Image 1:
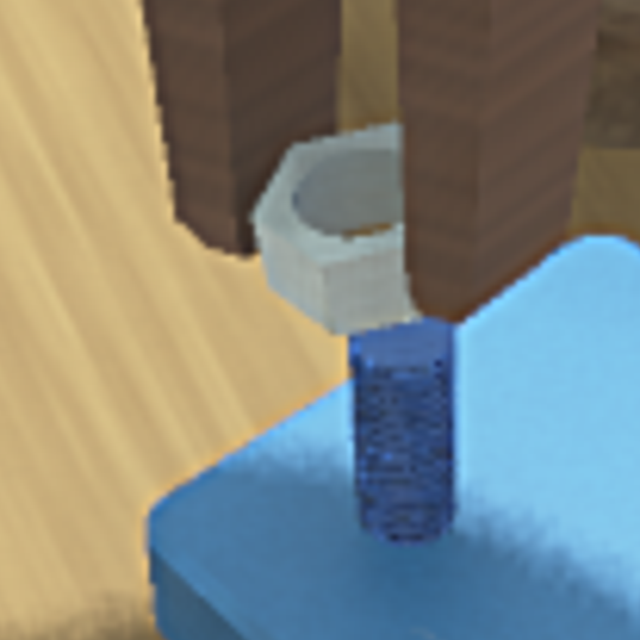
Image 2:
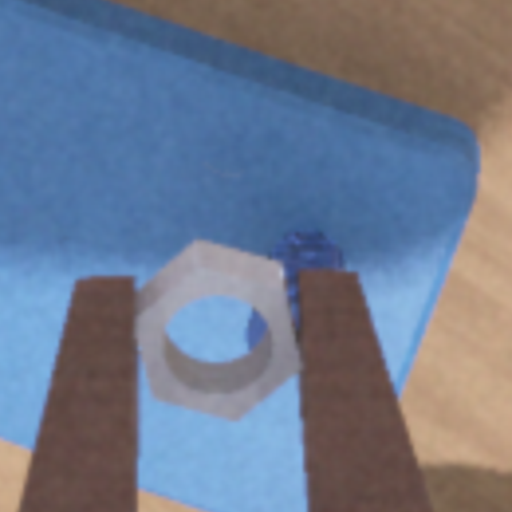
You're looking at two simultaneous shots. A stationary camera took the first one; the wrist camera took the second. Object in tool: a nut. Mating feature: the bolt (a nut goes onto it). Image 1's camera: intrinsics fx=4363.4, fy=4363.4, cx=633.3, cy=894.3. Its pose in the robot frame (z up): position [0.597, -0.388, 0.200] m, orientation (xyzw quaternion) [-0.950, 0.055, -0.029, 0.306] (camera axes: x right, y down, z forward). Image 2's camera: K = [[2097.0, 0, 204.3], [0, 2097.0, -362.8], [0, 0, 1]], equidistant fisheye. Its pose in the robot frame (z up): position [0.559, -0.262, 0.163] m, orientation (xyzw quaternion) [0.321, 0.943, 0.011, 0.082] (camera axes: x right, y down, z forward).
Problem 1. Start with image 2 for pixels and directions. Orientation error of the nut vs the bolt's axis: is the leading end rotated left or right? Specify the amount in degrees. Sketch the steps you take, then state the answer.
Leading end at [216, 314]
10 mm back along its center line: [218, 378]
If it were straight, that would be at [193, 376]
The difference has a component of 25.1 px right
At about 16.64 px/mm, that's 25.1 / 16.64 = 1.5 mm
Its rear end leans asin(1.5 / 10) = 9° that way, so its leading end points left
Answer: Left, 9°
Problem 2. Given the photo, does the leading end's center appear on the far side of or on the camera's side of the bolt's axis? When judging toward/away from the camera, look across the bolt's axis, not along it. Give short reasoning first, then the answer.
Image 2: leading end at [216, 314], bolt at [286, 338]
Image 1: leading end at [375, 269], bolt at [401, 330]
Let g be the gap along the axis, d the offset away from image 2's camera, and s the offset to the right in image 2
s ≈ -5.0 mm
In image 2 it looks -0.3 mm out along the axis: 0.41 g + 0.91 d + 0.04 s = -0.3
In image 1 it looks 3.2 mm out along the axis: 0.68 g + 0.47 d + 0.56 s = 3.2
Solving: g = 12.9 mm, d = -5.9 mm
Answer: Camera's side
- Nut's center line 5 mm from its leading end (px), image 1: [360, 194]
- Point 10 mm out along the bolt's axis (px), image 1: [397, 199]
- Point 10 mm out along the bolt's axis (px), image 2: [269, 396]
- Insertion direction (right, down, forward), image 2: [0.15, -0.07, 0.99]
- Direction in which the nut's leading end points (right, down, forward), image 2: [-0.01, -0.08, 1.00]
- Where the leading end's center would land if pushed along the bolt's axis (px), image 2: [242, 246]
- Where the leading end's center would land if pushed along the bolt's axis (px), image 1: [381, 434]
